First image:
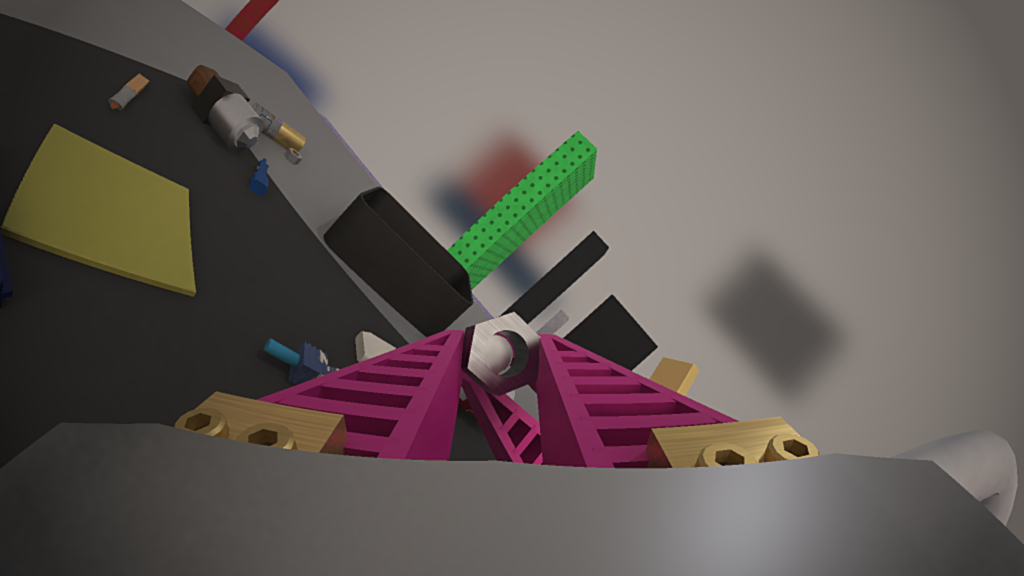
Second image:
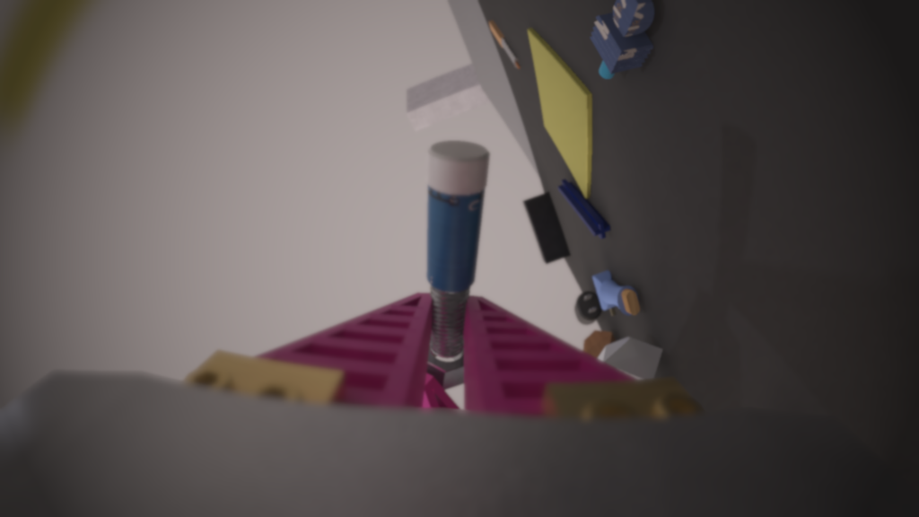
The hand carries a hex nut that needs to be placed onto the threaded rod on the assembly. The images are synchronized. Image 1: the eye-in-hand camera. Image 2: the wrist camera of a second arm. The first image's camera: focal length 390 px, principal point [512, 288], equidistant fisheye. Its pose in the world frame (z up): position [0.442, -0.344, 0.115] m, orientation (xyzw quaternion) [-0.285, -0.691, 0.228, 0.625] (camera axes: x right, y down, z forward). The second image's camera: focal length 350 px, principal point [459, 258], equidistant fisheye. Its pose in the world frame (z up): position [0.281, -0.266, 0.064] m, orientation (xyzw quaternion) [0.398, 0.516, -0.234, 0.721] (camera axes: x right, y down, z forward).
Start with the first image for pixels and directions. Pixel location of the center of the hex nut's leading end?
[494, 354]
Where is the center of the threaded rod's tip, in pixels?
[493, 354]
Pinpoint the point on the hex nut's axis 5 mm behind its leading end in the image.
[501, 353]
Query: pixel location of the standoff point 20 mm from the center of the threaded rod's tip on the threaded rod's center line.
[513, 351]
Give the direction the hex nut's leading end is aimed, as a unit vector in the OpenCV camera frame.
[-0.36, 0.17, 0.92]
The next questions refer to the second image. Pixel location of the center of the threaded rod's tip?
[446, 345]
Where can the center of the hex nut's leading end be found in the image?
[446, 348]
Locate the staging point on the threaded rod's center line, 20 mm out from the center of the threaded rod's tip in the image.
[444, 383]
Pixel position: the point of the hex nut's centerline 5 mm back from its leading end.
[444, 360]
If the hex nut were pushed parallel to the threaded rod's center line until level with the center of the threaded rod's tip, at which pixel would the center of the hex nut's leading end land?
[446, 345]
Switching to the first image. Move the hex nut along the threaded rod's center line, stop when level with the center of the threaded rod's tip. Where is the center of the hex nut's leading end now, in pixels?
[493, 354]
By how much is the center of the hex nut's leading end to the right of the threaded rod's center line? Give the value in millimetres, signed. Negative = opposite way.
0
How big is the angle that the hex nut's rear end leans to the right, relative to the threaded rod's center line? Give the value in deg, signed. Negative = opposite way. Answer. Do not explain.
7
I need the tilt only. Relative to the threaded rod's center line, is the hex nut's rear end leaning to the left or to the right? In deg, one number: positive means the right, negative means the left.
7
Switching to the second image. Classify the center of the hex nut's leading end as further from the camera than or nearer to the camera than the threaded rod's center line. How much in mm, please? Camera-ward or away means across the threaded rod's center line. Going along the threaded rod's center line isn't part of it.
0 mm
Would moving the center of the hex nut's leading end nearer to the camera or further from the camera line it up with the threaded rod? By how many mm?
0 mm
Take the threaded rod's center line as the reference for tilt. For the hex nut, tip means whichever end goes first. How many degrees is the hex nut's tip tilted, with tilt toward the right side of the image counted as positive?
4°
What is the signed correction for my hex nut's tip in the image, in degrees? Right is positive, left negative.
-4°
